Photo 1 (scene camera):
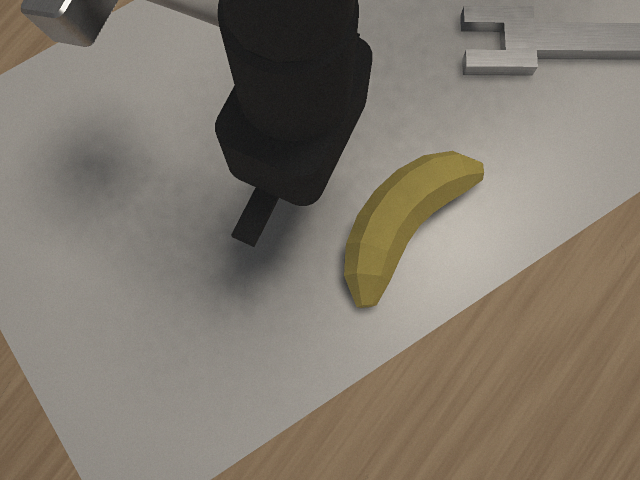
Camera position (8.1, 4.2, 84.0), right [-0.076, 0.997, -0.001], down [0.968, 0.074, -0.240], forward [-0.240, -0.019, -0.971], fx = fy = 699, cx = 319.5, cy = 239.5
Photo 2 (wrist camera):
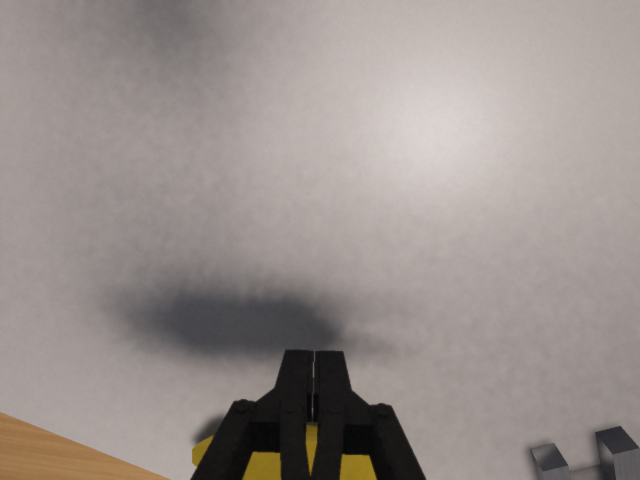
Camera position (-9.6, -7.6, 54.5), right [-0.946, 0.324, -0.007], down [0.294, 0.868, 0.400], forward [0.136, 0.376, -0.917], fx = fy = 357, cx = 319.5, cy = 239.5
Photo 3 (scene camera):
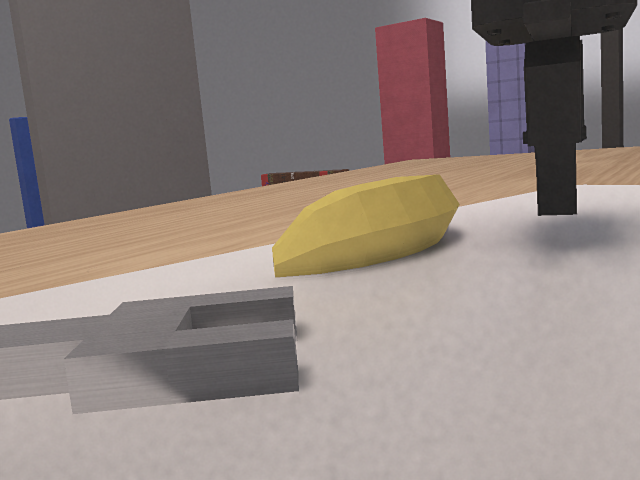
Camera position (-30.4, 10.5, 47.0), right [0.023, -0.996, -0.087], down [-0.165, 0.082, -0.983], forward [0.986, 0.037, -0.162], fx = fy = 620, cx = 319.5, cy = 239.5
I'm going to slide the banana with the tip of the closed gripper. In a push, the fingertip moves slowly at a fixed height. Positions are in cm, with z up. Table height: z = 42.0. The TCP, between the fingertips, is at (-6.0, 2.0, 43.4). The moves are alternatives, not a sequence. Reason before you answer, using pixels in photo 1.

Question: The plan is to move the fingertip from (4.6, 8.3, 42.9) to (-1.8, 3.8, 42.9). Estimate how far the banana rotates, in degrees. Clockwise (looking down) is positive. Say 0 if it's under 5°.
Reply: Center of mass: (403, 213)
Path: (394, 356) to (325, 245)
Looking along the push, its line passes 5.0 cm left of the center of mass.
Pushing on the left turns it clockwise.
Answer: 39

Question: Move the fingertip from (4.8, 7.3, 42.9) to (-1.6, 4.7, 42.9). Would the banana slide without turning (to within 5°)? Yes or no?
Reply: Center of mass: (403, 213)
Path: (377, 359) to (341, 248)
Looking along the push, its line passes 4.2 cm left of the center of mass.
Pushing on the left turns it clockwise.
Answer: No
